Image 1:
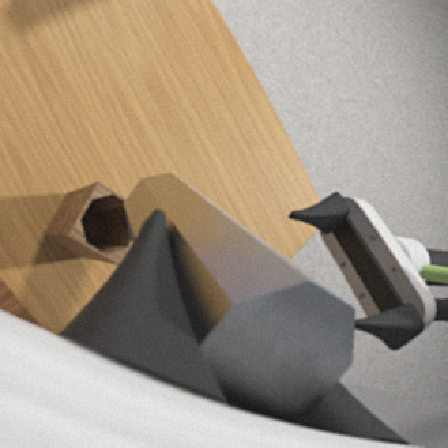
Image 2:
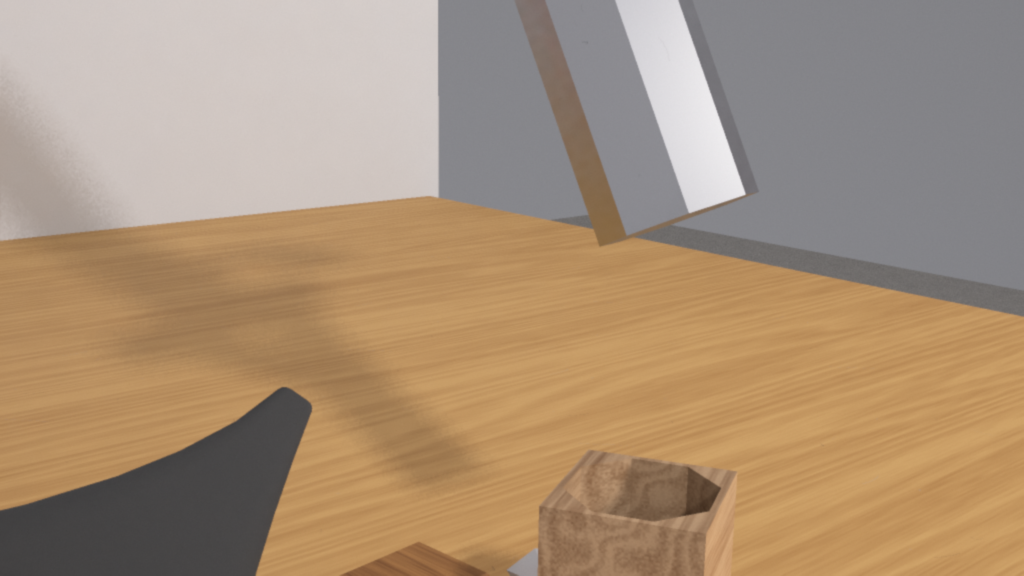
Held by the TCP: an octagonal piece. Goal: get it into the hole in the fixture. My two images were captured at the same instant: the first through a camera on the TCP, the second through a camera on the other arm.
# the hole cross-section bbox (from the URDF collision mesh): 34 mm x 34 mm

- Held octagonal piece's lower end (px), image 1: [162, 210]
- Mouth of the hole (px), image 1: [109, 224]
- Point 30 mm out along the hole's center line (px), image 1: [129, 222]
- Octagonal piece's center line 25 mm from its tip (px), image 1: [172, 225]
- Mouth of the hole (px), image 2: [642, 487]
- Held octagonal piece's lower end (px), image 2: [679, 219]
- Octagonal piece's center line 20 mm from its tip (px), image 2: [648, 132]
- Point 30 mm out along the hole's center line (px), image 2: [647, 363]
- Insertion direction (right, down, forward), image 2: [-0.01, 0.97, 0.24]
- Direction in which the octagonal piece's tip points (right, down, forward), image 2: [0.33, 0.95, -0.01]
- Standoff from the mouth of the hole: 63.2 mm
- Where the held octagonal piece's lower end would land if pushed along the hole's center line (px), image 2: [665, 491]
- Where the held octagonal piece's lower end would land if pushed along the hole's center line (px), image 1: [114, 216]

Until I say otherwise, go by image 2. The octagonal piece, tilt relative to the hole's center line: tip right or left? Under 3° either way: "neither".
Right

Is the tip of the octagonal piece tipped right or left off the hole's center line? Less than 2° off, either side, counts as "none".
Right

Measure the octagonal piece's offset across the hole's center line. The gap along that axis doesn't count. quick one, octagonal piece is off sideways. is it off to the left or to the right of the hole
to the right

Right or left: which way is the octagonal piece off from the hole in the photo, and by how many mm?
Right, 5.4 mm

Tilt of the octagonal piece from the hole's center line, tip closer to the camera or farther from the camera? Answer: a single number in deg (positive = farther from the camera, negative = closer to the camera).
-11

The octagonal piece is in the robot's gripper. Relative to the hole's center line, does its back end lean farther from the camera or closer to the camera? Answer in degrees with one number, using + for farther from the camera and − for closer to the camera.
11

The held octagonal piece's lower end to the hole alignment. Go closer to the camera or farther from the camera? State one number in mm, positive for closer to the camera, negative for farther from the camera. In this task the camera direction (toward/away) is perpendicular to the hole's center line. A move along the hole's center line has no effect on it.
-1.2

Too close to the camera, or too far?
Too close.
